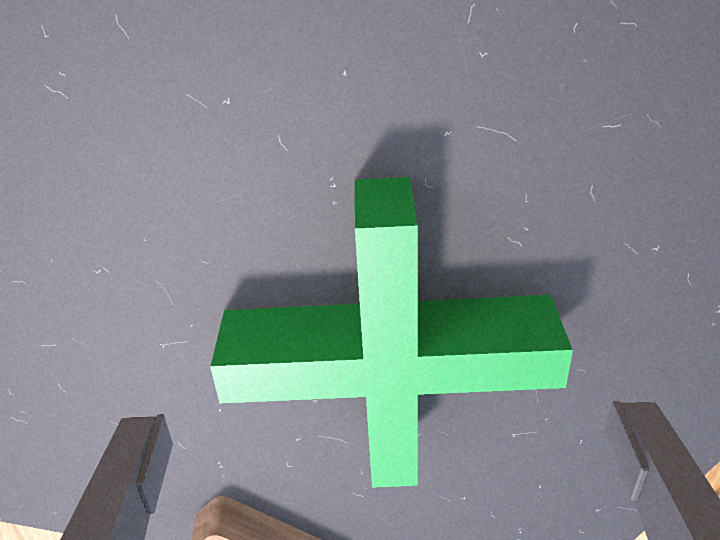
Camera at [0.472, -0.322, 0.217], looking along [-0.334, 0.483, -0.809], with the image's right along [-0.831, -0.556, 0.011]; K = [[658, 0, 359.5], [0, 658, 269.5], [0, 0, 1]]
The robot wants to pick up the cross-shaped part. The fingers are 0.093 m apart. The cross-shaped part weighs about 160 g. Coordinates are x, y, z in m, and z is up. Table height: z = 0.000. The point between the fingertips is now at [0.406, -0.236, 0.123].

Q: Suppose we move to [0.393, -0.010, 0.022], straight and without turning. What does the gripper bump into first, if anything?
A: Nothing
